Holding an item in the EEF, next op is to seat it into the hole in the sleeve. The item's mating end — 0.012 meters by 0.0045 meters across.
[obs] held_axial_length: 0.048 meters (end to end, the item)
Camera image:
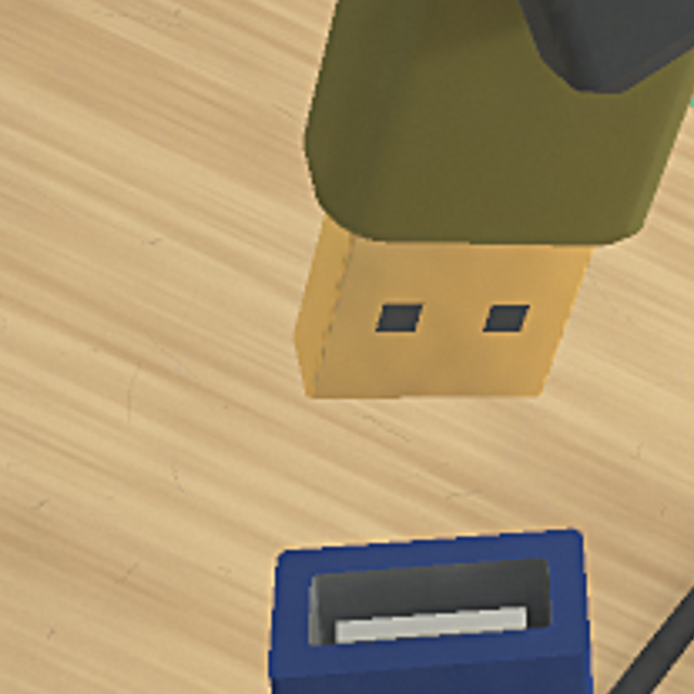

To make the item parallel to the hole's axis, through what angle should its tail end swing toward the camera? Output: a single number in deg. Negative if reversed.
-4
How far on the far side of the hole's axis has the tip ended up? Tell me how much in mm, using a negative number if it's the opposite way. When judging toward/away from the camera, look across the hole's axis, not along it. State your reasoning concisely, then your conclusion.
Tip at [417, 368], hole at [430, 600]
Gap along the axis ≈ 12.0 mm
Pushed straight in, it lands at [435, 535]
Its miss has a component of 63.5 px away from the camera
Scale that way ≈ 14.3 px/mm
Offset = 63.5 / 14.3 = 4.4 mm
Answer: 4.4
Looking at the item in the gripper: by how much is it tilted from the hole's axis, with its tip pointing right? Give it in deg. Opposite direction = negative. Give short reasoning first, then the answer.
Tip at [417, 368]
20 mm back along its center line: [516, 51]
If it were straight, that would be at [380, 31]
The difference has a component of 132.0 px right
At about 22.74 px/mm, that's 132.0 / 22.74 = 5.8 mm
Its tail end leans asin(5.8 / 20) = 17° that way, so its tip points left
Answer: -17
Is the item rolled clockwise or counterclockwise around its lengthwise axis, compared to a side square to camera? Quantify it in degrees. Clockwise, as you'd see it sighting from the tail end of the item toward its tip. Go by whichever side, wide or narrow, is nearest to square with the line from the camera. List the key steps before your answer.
Across its tip, its midline runs from [298, 368] to [531, 367]
Square to the camera, that would run from [300, 333] to [533, 402]
So it's rolled about 24° counterclockwise
Answer: Counterclockwise, 24°
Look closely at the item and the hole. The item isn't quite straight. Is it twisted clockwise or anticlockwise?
anticlockwise
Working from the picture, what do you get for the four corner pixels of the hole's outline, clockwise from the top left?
[311, 574], [548, 556], [552, 627], [307, 646]
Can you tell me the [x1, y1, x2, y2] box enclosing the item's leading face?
[290, 335, 542, 402]
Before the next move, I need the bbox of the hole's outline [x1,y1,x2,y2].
[307, 556, 552, 646]
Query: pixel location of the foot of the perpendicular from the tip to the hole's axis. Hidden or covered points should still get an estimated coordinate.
[411, 431]
